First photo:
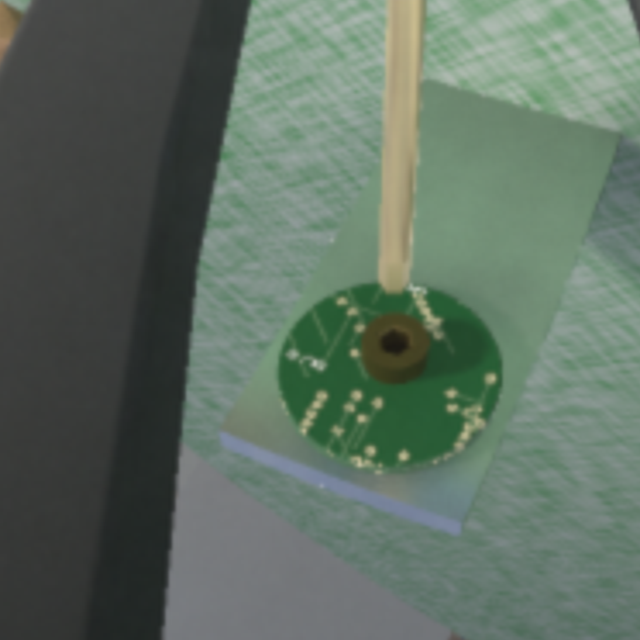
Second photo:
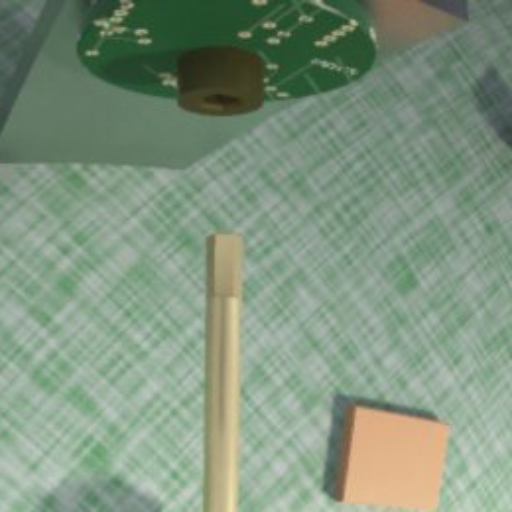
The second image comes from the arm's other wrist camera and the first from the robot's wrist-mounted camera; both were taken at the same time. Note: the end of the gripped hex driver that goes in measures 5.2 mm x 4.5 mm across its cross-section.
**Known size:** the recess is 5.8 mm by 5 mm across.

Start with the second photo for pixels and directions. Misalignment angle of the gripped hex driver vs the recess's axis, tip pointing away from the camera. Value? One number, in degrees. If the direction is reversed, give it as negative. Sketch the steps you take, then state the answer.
If it were straight, the gripped hex driver would be seen about 78° from end-on
It's seen about 78° from end-on
Its back end leans 78 - 78 = 0°
Final answer: 0
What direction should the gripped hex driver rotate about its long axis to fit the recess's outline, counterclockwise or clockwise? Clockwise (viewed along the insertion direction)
clockwise
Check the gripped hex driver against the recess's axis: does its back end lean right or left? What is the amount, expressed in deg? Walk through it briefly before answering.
Tip at (224, 234)
30 mm back along its center line: (221, 431)
If it were straight, that would be at (222, 431)
The difference has a component of 1.2 px left
At about 6.86 px/mm, that's 1.2 / 6.86 = 0.2 mm
Its back end leans asin(0.2 / 30) = 0° that way
Final answer: 0 degrees
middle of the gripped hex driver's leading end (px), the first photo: (394, 281)
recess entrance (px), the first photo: (395, 340)
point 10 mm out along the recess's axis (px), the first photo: (396, 315)
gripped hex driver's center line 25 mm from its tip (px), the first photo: (397, 202)
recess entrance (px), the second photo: (220, 102)
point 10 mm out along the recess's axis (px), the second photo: (219, 161)
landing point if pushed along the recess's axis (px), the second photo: (225, 103)
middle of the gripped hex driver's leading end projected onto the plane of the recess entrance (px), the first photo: (391, 339)
